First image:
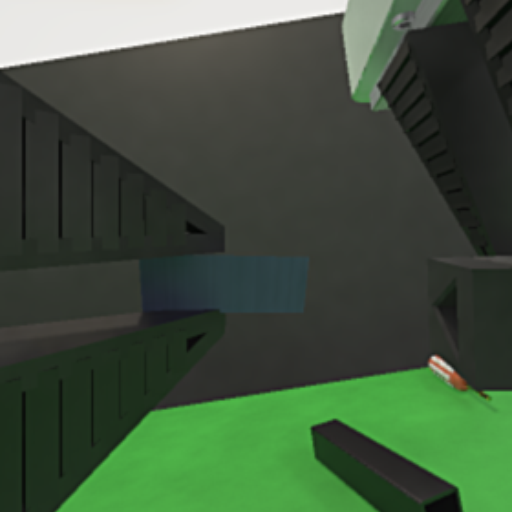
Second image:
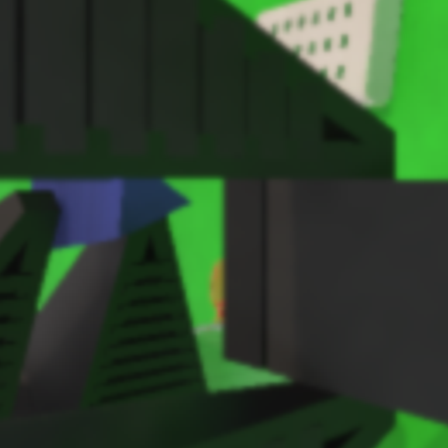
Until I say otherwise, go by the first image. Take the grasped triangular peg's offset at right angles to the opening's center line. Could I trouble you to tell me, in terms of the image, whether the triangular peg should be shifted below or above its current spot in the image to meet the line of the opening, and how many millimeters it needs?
Below, 6.8 mm

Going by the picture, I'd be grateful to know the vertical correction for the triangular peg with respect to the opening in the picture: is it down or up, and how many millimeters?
Down, 6.8 mm

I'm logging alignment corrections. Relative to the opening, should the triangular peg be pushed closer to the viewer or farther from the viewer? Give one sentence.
It should be pushed closer to the viewer.

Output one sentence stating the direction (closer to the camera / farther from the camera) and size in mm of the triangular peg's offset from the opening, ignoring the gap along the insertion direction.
The triangular peg is 6.1 mm farther from the camera.

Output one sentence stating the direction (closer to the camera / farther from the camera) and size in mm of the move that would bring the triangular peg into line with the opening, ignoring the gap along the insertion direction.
Move it 6.1 mm closer to the camera.

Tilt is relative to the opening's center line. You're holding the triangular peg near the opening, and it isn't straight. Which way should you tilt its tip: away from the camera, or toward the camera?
toward

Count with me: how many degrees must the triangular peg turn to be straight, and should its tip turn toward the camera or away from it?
8.6 degrees, toward the camera.

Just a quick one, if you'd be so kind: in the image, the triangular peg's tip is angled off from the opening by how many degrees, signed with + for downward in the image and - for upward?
+1.7°

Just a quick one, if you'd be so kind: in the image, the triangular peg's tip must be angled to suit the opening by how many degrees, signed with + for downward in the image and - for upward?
-1.7°
